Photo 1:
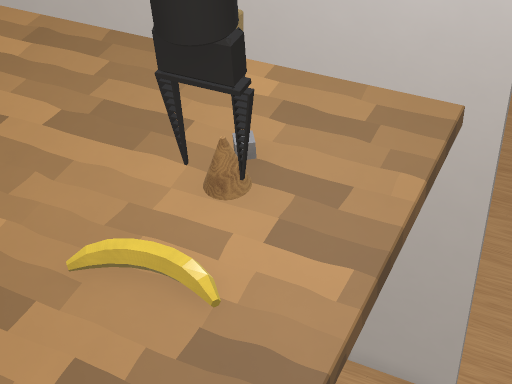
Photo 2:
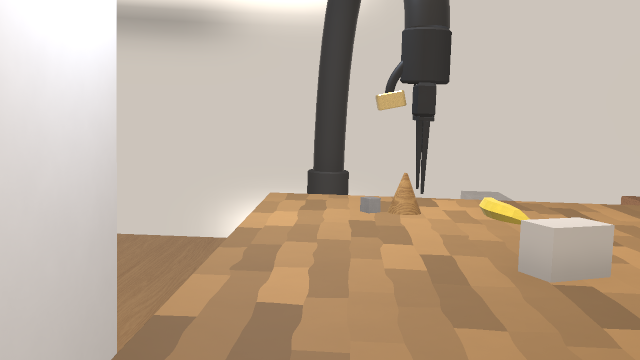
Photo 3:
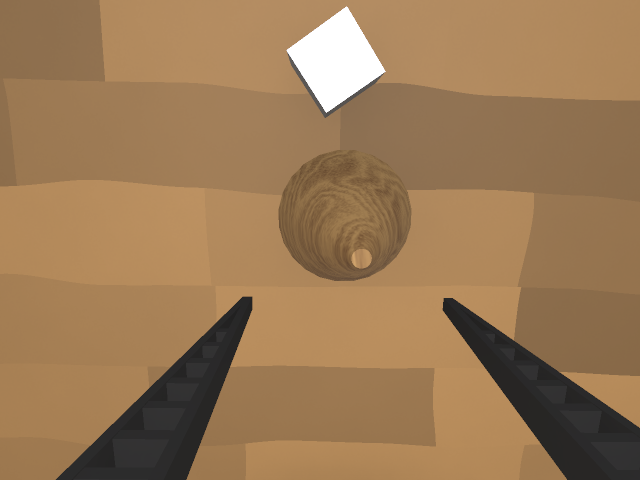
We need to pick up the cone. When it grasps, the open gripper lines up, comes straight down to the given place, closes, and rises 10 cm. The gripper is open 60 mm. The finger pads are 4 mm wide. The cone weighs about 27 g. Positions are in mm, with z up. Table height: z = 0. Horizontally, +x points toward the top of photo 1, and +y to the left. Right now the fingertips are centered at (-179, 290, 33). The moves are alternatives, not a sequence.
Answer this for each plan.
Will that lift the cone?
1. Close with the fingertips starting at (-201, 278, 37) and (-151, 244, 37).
No
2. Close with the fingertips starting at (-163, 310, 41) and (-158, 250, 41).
Yes
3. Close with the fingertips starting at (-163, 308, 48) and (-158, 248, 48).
Yes
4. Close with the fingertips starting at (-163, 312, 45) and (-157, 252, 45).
Yes
